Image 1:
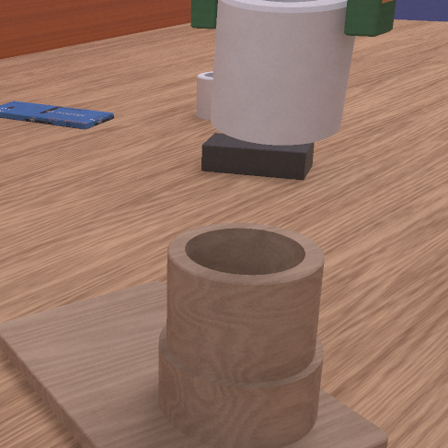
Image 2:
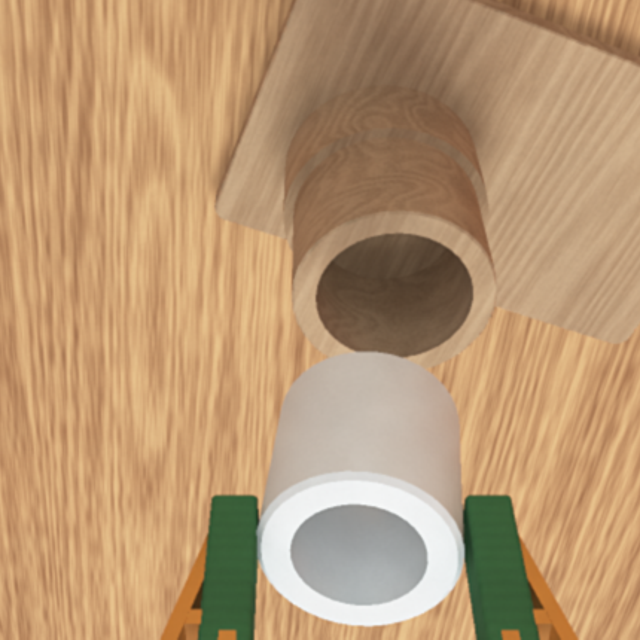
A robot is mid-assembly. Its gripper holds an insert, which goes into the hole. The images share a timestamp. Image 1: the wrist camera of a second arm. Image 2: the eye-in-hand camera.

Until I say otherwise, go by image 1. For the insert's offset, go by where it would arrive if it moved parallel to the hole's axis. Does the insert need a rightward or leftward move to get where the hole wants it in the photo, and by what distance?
Leftward, 5.1 mm

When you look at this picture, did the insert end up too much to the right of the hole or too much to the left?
right

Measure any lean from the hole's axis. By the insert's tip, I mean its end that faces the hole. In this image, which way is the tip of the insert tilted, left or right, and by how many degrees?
Left, 2 degrees

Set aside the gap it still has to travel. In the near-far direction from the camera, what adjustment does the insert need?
Move it farther from the camera.

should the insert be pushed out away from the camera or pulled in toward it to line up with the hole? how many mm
pushed out away from the camera, 3.5 mm

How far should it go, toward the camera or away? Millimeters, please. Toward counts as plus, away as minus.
-3.5 mm

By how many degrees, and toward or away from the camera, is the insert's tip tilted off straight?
8 degrees, away from the camera.
